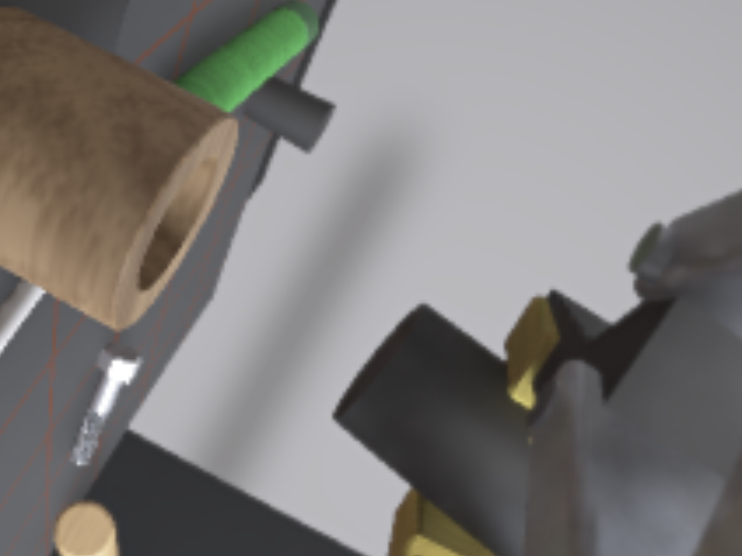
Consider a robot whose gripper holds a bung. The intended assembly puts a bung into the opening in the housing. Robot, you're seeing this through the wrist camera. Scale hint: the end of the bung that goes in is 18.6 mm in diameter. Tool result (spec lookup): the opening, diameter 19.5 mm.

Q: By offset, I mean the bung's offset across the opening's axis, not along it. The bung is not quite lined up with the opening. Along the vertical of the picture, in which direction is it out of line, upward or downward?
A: Downward
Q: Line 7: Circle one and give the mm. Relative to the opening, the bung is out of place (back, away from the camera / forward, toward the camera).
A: Forward, toward the camera, 9.1 mm
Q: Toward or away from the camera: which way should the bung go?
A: Away from the camera
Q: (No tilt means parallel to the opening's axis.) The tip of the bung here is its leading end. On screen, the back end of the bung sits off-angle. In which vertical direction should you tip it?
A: Up
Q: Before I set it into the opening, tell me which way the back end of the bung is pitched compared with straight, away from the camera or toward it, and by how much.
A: Away from the camera by 3°
